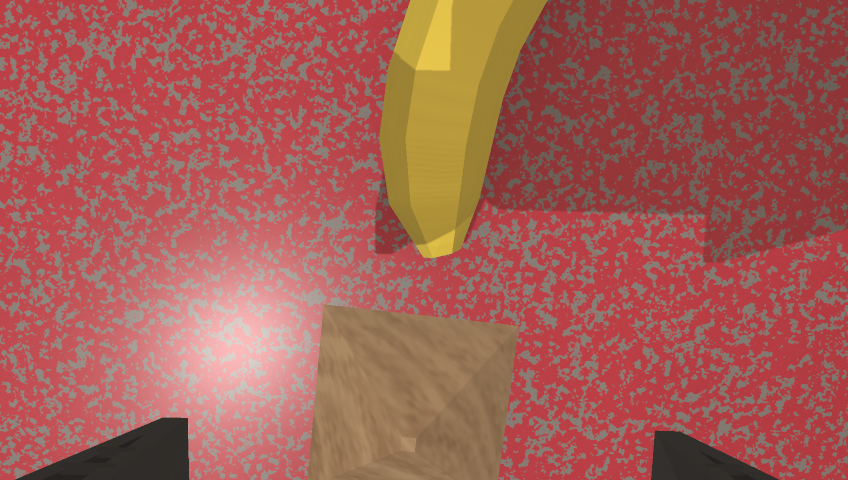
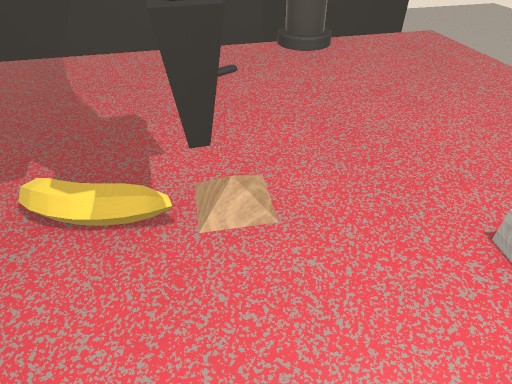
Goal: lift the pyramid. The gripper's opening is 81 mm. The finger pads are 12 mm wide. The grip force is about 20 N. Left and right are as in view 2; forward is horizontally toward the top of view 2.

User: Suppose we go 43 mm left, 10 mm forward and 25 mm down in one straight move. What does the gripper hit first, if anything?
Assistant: Nothing
